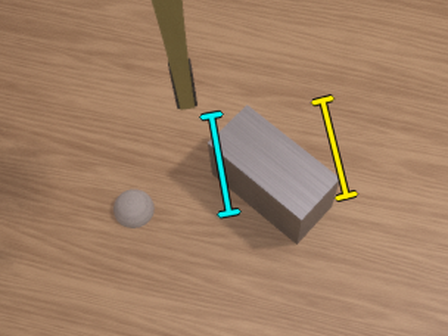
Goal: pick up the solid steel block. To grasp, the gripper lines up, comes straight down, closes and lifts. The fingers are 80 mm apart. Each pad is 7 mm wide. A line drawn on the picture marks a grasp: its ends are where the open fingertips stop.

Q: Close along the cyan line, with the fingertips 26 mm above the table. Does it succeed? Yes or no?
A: No
